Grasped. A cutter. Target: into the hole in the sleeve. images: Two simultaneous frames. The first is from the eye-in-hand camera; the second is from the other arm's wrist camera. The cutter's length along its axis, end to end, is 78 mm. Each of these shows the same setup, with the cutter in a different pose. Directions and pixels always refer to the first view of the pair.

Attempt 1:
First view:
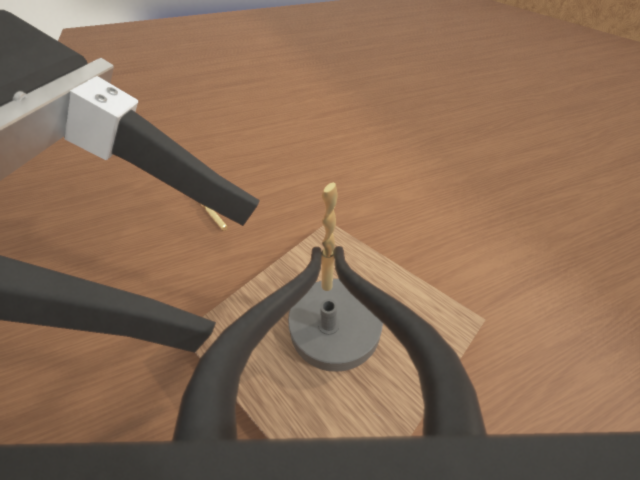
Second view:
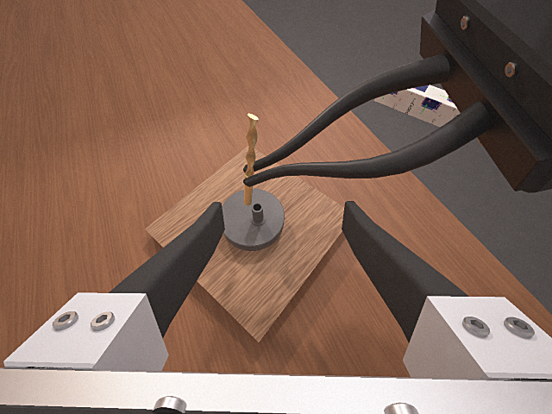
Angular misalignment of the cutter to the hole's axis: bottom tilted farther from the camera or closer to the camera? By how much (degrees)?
7° farther
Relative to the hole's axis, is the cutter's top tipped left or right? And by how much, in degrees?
1° right
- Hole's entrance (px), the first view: (328, 306)

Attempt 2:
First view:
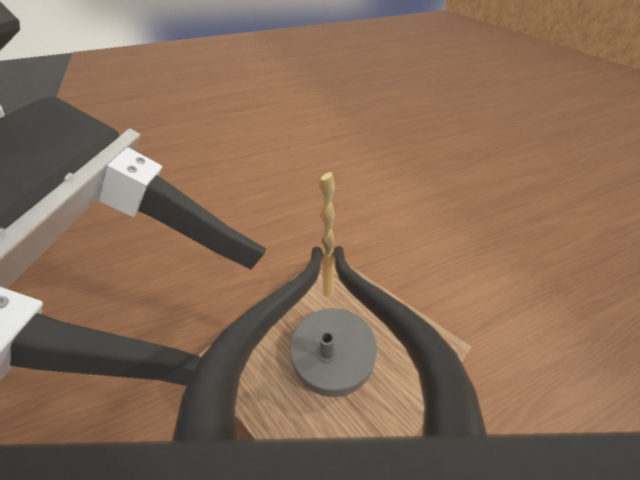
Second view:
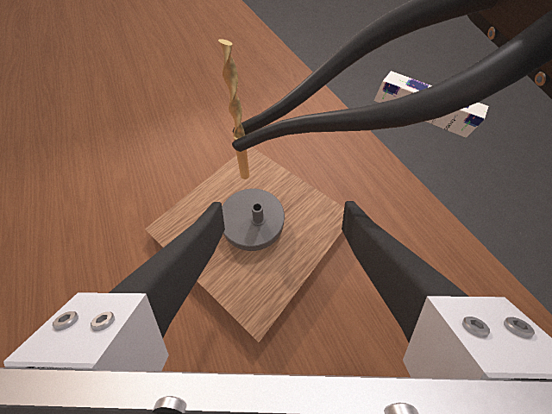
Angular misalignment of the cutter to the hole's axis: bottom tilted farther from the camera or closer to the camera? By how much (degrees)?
0°
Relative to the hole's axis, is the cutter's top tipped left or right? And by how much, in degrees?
0°
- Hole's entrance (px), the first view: (327, 337)

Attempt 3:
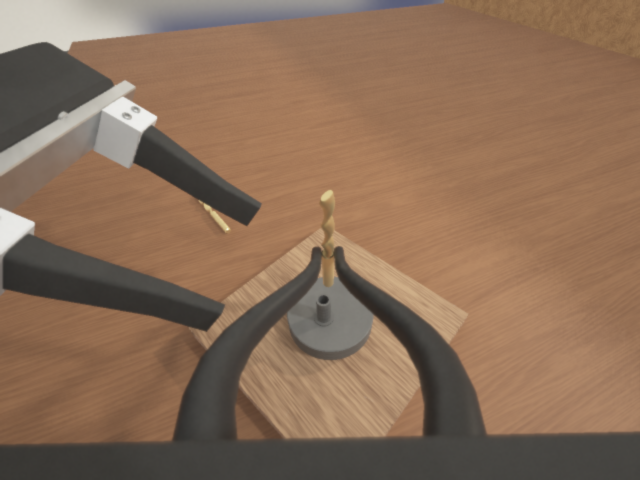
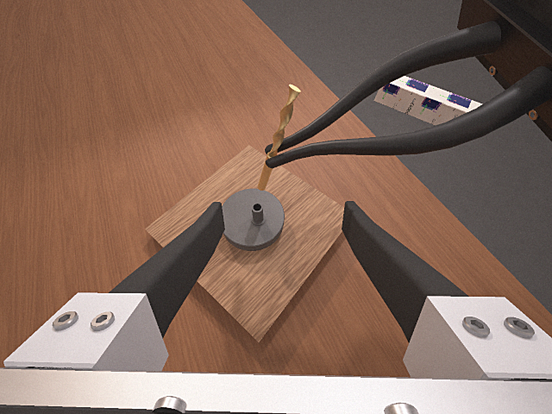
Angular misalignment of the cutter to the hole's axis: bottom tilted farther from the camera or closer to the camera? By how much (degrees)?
13° farther
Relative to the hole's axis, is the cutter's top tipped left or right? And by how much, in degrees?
0°
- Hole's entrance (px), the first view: (323, 299)

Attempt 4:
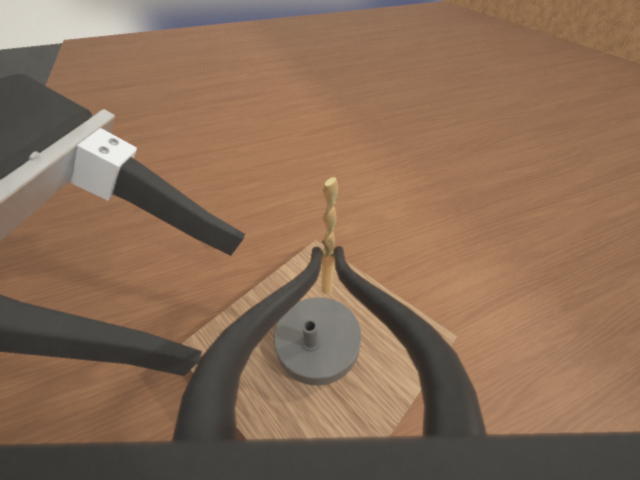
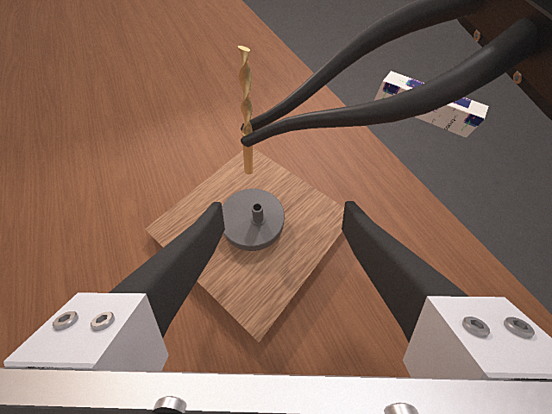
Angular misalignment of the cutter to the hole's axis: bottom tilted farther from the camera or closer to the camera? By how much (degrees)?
3° farther
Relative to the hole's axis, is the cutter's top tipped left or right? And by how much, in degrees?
1° right
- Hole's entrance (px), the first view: (309, 325)
